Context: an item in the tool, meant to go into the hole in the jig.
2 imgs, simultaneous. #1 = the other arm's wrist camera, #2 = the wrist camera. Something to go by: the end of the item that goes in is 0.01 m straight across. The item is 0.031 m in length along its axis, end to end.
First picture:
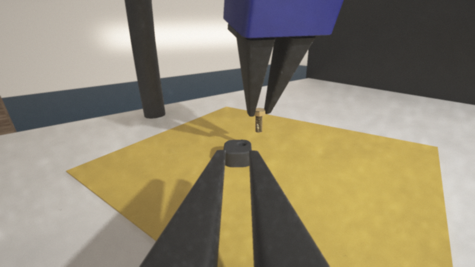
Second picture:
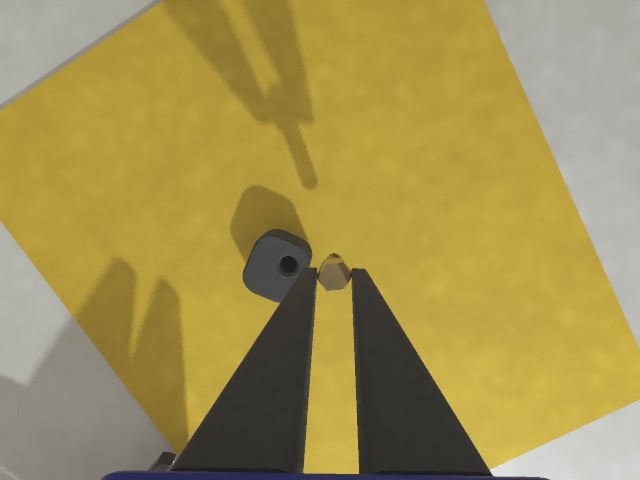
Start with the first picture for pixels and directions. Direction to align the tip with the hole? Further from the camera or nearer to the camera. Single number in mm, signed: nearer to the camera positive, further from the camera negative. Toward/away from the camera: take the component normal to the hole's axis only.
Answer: 17.2
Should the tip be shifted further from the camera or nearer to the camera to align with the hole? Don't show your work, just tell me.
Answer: nearer
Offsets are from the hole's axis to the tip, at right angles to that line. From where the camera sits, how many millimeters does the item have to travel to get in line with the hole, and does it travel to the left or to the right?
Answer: 22.7 mm, to the left
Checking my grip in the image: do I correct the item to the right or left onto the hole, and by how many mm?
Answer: Left, 22.7 mm
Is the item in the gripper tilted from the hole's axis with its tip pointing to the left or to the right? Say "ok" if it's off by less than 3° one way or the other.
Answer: ok
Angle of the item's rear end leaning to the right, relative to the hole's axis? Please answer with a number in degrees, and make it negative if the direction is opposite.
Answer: 0
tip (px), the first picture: (258, 131)
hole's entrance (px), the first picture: (241, 143)
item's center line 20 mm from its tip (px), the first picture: (258, 117)
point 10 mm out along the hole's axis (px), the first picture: (241, 136)
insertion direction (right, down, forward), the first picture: [0.03, 0.92, 0.40]
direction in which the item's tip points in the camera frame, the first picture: [0.02, 0.92, 0.40]
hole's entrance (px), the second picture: (288, 265)
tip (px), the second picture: (334, 261)
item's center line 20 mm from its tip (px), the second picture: (334, 270)
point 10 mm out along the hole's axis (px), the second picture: (285, 269)
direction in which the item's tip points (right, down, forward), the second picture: [0.00, -0.19, 0.98]
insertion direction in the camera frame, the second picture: [0.00, -0.19, 0.98]
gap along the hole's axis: 10.0 mm
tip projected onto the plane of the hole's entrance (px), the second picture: (334, 257)
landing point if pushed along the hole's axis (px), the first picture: (258, 138)
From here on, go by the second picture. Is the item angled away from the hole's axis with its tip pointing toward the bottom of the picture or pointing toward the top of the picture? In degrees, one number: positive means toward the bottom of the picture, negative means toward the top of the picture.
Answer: 0
